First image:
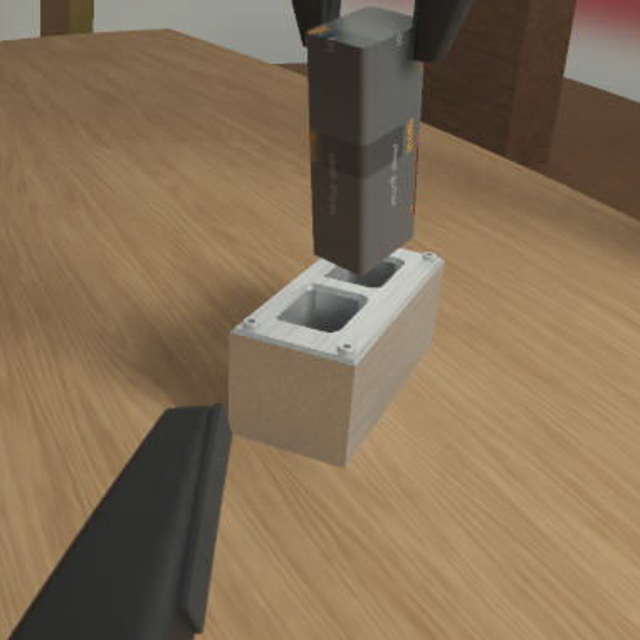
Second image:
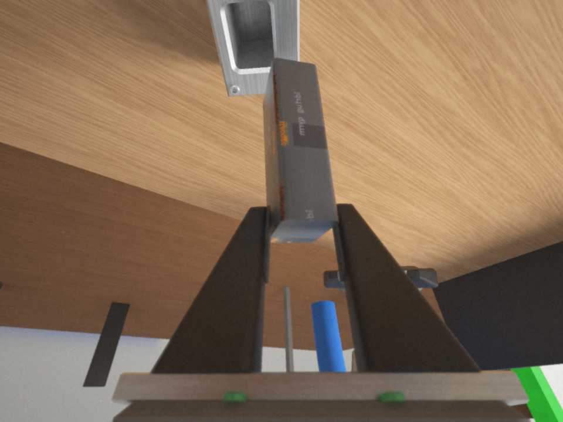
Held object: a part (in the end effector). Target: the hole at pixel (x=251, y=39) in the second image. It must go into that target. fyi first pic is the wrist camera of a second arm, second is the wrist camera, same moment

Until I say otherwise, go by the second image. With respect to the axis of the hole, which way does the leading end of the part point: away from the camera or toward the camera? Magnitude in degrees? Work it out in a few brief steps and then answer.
Leading end at (287, 87)
50 mm back along its center line: (295, 175)
If it were straight, that would be at (293, 155)
The difference has a component of 23.3 px away from the camera
At about 1.81 px/mm, that's 23.3 / 1.81 = 12.9 mm
Its tail end leans asin(12.9 / 50) = 15° that way, so its leading end points toward the camera
Answer: toward, 15 deg

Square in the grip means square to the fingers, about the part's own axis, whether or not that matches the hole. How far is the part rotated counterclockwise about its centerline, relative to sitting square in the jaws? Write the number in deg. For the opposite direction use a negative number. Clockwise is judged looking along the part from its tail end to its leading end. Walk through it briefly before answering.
Across its leading end, its midline runs from (266, 84) to (307, 90)
Square in the fingers, that would run from (266, 89) to (308, 85)
So it's rolled about 16° clockwise
Answer: -16

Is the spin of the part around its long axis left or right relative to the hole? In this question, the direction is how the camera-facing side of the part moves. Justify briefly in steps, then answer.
Across its leading end, its midline runs from (266, 84) to (307, 90)
Matched to the hole, that would run from (266, 88) to (308, 85)
So it's rolled about 16° right
Answer: right

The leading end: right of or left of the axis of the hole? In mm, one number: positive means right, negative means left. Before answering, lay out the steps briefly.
Leading end at (287, 87), hole at (251, 39)
Gap along the axis ≈ 32.0 mm
Pushed straight in, it lands at (284, 57)
Its miss has a component of 33.5 px right
Scale that way ≈ 1.8 px/mm
Offset = 33.5 / 1.8 = 18.6 mm
Answer: 18.6

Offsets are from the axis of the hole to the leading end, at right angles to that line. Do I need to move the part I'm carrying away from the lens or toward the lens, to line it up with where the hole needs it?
I need to move it toward the lens.

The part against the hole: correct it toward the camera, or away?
toward the camera
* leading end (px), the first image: (364, 243)
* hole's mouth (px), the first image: (320, 306)
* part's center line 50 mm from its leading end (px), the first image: (366, 106)
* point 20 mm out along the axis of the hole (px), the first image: (324, 255)
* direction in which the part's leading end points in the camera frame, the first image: [-0.03, 0.68, 0.74]
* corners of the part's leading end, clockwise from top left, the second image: (272, 56), (318, 64), (299, 111), (261, 106)
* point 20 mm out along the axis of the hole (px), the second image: (249, 56)
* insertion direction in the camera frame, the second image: [-0.03, -0.80, 0.59]
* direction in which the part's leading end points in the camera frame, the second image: [-0.06, -0.93, 0.36]
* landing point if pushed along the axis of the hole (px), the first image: (355, 329)
